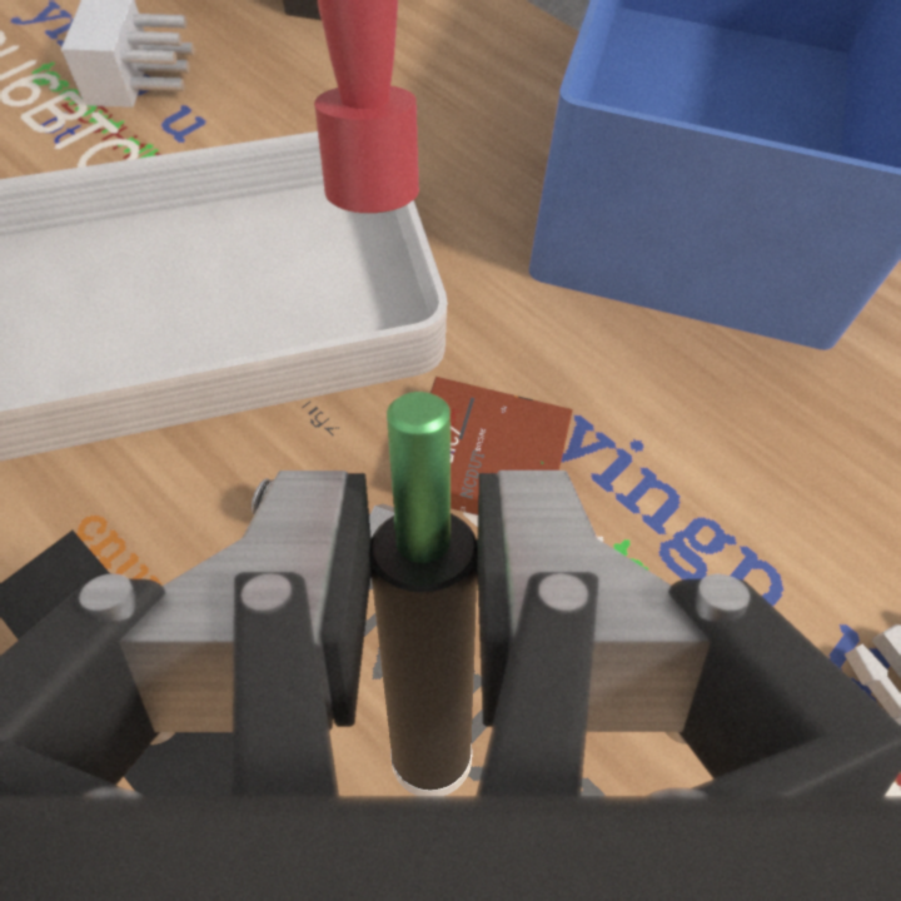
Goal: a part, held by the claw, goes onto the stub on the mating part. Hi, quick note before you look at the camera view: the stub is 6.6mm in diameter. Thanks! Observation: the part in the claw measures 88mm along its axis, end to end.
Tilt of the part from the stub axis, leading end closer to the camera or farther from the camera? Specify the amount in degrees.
0°
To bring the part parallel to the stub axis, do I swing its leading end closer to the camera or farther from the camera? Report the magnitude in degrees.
0°
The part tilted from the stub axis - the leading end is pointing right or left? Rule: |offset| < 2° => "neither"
neither
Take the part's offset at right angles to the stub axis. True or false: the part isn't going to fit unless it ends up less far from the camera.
True
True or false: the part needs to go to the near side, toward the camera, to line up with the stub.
True
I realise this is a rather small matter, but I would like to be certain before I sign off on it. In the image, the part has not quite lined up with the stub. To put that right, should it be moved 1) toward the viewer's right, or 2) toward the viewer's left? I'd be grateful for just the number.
1
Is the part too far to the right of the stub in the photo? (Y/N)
N
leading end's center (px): (372, 193)
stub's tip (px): (418, 408)
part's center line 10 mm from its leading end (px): (366, 112)
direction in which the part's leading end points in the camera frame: [0.00, 0.73, 0.68]
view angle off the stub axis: 50°
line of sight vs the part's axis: 65°
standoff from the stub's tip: 0.82 cm
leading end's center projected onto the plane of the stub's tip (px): (376, 251)
